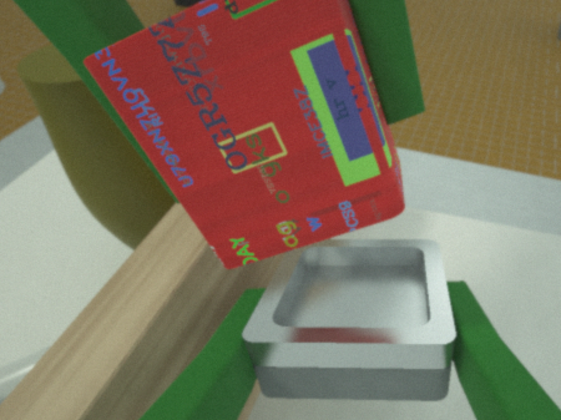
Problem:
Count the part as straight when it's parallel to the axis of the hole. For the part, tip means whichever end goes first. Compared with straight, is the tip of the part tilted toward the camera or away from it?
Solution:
The tip is tilted 4.0° toward the camera.
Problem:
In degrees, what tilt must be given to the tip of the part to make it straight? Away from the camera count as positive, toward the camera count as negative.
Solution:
+4.0°
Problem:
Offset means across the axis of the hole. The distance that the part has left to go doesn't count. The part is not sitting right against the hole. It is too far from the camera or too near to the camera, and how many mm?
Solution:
Too near to the camera, by 8.6 mm.
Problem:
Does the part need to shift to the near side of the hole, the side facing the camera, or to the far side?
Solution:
far
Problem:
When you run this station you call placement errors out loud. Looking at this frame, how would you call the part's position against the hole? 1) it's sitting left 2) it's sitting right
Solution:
1
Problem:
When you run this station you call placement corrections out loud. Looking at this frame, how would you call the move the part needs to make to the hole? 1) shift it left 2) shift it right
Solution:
2
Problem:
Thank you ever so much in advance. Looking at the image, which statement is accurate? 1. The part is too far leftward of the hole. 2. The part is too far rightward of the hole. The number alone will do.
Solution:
1
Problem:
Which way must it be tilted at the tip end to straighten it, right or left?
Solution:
left
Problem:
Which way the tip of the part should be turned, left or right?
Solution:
It should be turned to the left.
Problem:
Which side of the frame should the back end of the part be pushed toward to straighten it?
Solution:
Right
